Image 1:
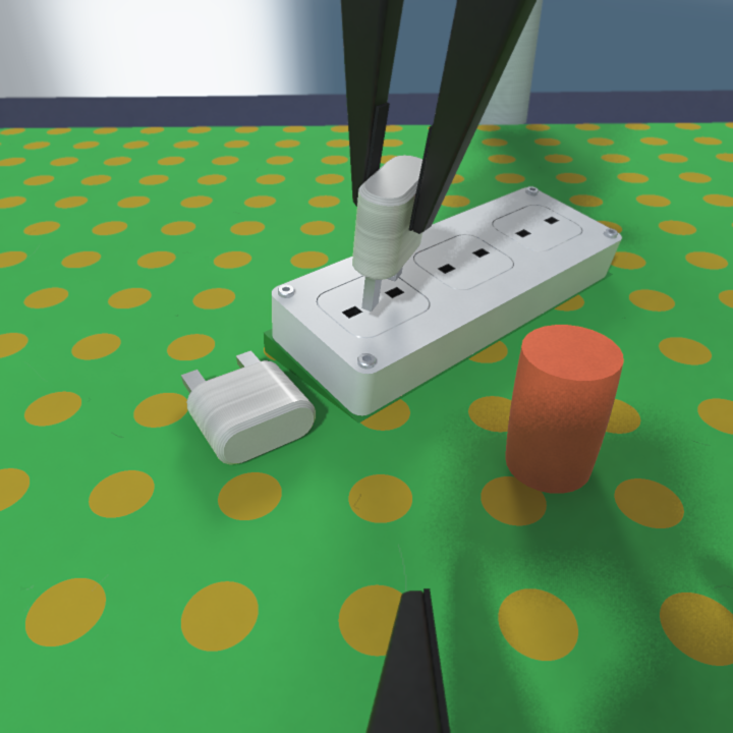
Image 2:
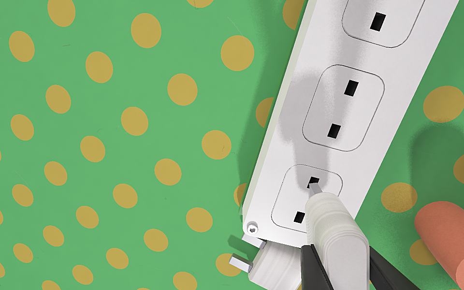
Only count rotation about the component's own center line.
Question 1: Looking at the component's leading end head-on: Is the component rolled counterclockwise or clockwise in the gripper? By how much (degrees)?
Clockwise, 8°

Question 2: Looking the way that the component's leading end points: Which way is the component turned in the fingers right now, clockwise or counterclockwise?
Counterclockwise
